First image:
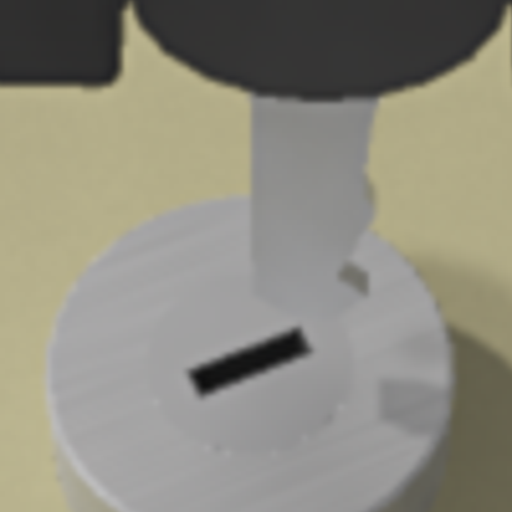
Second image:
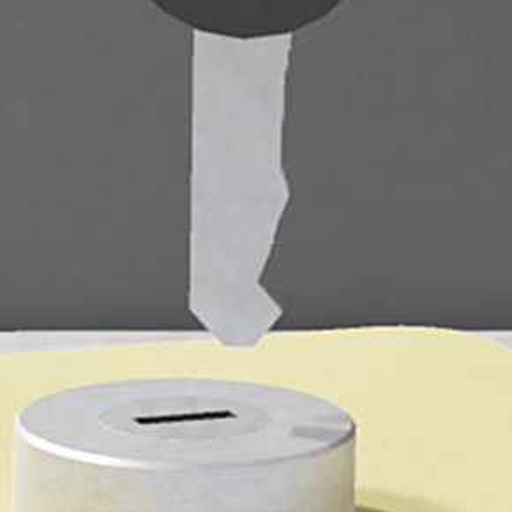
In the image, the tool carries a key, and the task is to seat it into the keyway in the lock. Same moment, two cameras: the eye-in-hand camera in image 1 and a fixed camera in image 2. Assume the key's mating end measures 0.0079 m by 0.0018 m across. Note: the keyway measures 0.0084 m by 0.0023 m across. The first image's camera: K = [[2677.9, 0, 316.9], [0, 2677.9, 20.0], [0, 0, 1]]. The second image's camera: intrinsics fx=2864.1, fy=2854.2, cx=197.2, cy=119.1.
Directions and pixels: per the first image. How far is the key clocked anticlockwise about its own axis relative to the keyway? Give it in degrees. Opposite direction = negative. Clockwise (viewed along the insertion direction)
-26
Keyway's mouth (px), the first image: (249, 362)
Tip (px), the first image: (313, 308)
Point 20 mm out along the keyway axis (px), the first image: (246, 195)
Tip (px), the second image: (239, 344)
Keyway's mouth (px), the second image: (185, 418)
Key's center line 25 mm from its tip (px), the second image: (245, 35)
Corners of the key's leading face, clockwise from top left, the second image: (225, 341), (255, 342), (253, 347), (223, 346)
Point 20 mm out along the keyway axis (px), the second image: (188, 173)
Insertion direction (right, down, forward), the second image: [-0.01, 0.99, 0.15]
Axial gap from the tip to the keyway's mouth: 6.1 mm
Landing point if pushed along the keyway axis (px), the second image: (238, 418)
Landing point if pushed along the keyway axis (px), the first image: (312, 355)
